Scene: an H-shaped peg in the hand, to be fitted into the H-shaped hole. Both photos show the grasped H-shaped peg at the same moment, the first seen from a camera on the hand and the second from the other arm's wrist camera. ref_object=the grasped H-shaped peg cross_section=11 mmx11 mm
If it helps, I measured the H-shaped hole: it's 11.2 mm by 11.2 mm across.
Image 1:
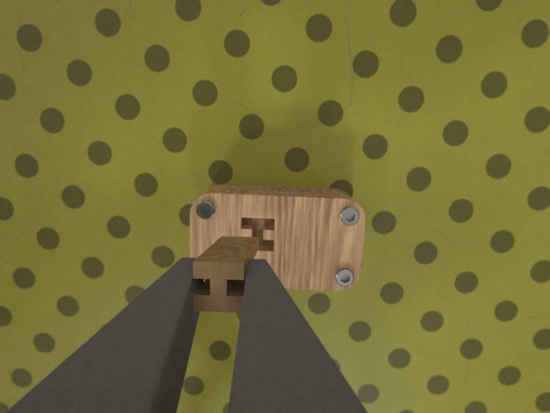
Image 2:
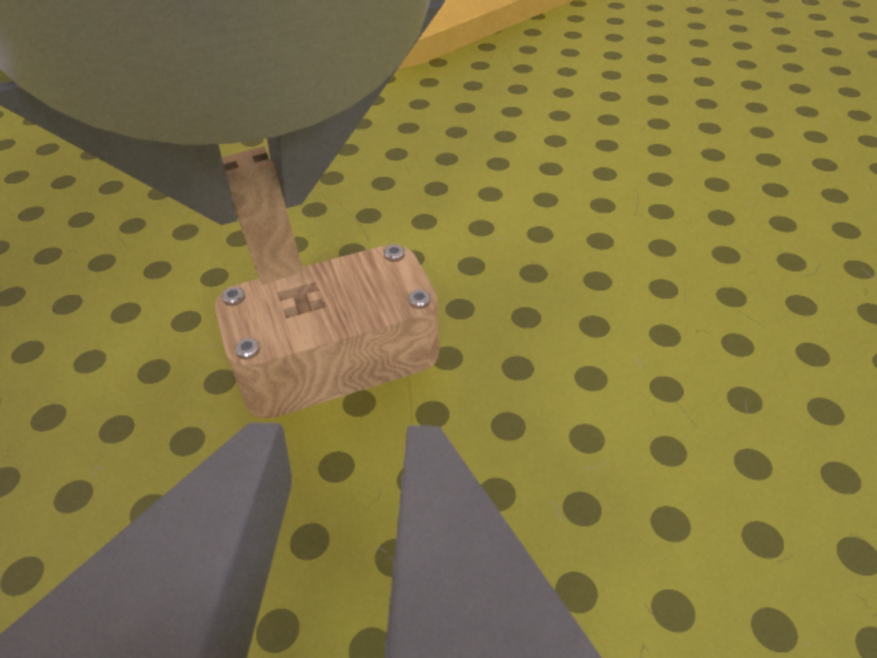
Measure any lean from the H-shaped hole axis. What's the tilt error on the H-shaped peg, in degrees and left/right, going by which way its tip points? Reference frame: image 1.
3.5° right
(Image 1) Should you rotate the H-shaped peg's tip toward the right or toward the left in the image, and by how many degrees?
Toward the left, 3.5°
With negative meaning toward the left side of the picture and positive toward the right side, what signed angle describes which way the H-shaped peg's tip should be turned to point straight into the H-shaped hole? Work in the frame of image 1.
-3.5°
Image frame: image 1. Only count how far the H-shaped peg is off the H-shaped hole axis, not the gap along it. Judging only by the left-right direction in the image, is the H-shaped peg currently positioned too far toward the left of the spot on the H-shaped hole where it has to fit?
Yes
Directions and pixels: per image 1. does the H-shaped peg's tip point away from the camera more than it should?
yes
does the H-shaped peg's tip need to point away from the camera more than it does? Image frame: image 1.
no
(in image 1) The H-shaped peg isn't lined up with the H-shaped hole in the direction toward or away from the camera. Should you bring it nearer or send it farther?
Nearer
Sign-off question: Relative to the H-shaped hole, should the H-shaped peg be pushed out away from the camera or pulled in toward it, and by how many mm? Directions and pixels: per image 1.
In toward the camera, 3.2 mm
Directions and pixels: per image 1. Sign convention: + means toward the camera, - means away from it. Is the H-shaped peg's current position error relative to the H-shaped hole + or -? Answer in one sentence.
The error is -.
